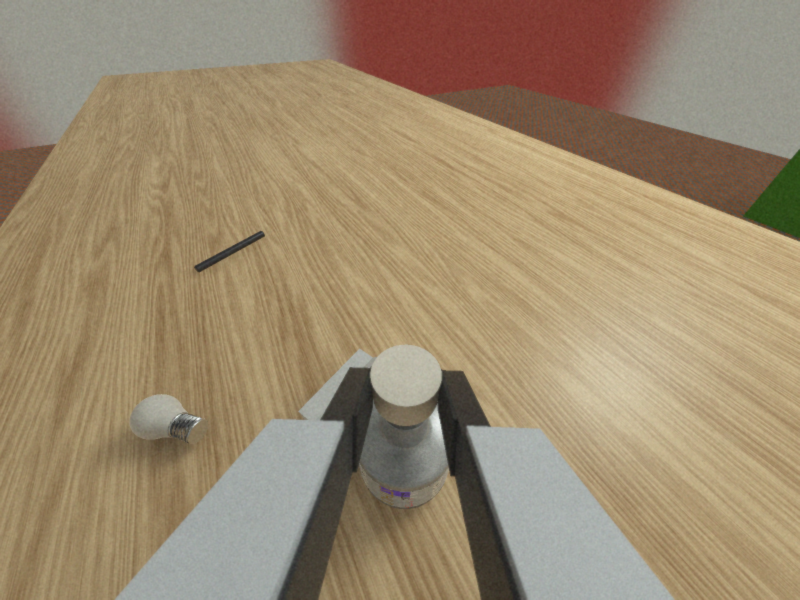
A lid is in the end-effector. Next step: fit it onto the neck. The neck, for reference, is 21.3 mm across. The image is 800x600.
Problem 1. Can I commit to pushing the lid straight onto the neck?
Yes. It's lined up and straight, so slide it straight on.
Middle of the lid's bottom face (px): (405, 394)
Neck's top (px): (405, 406)
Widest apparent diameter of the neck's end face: 47 px
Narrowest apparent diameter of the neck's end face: 44 px
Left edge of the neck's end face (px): (382, 405)
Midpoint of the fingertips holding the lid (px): (405, 388)
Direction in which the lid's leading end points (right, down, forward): [0.00, 0.72, 0.70]
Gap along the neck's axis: 10.5 mm
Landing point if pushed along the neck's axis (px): (405, 406)
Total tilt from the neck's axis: 0°
